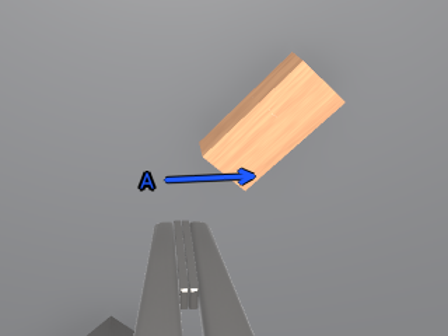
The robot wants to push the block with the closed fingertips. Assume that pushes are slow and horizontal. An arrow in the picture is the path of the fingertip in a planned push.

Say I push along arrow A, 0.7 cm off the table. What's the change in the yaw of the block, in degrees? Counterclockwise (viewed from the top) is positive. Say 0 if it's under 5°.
24
